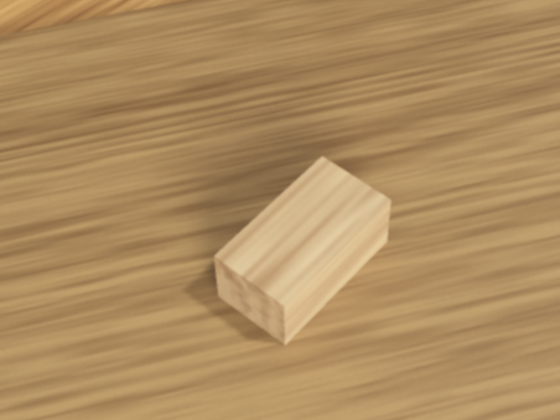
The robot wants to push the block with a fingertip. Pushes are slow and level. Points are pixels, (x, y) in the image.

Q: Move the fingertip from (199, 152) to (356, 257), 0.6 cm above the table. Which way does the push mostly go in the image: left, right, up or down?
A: right

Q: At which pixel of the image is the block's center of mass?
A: (304, 248)

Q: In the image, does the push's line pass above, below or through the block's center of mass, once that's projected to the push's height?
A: Above it

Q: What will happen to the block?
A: It slides, and turns clockwise by about 35° (seen from above).
